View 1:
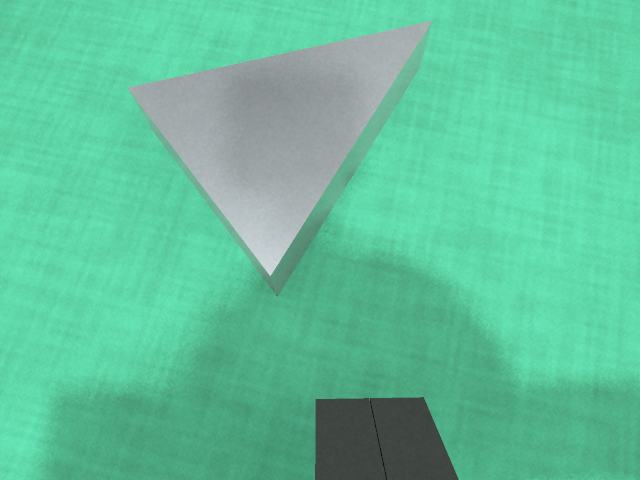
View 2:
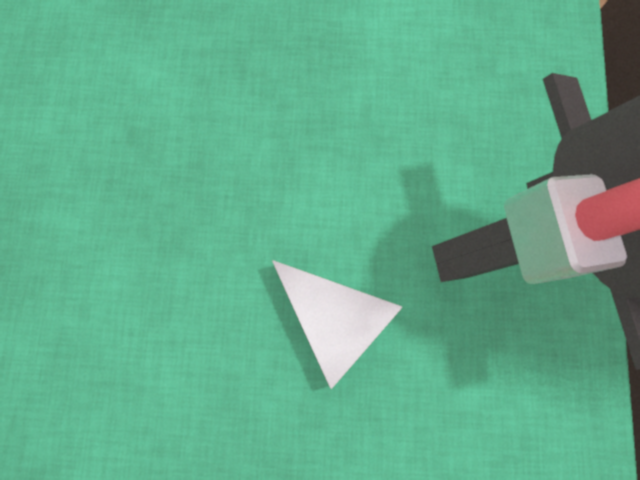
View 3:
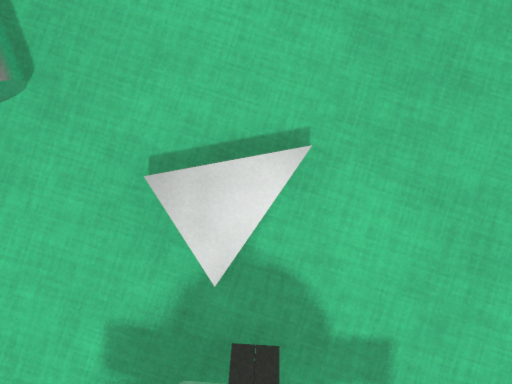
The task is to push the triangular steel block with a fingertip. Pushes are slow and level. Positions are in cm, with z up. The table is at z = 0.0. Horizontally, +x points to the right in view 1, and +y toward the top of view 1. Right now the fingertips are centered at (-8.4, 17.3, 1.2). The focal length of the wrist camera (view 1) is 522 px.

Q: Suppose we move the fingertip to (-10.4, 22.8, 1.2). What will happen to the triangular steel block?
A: It slides, and turns clockwise by about 30° (seen from above).

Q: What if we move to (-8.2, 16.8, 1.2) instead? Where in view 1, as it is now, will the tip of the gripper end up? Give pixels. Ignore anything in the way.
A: (380, 473)

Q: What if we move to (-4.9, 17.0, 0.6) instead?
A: (528, 460)
